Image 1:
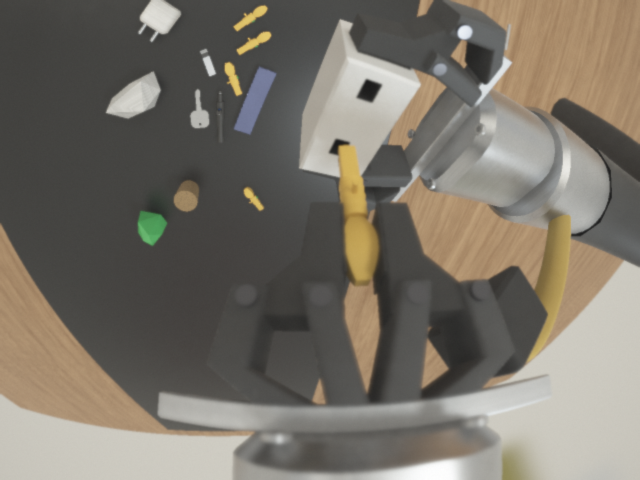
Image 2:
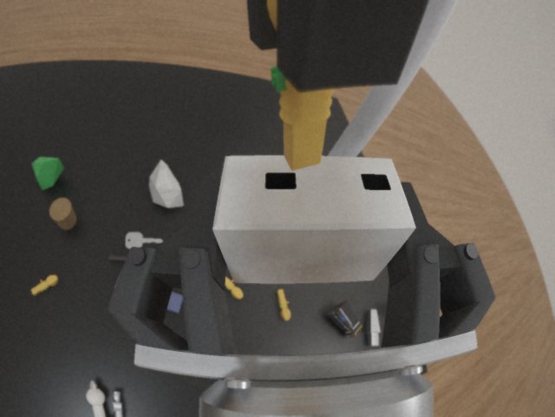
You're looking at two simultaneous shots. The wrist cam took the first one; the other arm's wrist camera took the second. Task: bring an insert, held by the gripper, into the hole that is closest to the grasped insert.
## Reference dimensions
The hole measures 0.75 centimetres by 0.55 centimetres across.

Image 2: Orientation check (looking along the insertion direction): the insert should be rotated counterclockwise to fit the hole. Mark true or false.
False

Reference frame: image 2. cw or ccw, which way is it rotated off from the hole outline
ccw

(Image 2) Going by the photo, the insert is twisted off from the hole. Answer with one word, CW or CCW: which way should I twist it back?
CW

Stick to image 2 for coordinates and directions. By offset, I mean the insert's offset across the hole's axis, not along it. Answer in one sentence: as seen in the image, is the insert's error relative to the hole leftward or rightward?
Its error is rightward.

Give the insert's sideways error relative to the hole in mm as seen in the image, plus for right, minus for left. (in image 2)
+4.8 mm

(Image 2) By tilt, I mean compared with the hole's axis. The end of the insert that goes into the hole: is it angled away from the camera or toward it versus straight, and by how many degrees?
Away from the camera, 3°

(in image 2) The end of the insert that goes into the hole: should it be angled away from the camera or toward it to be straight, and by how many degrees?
Toward the camera, 3°
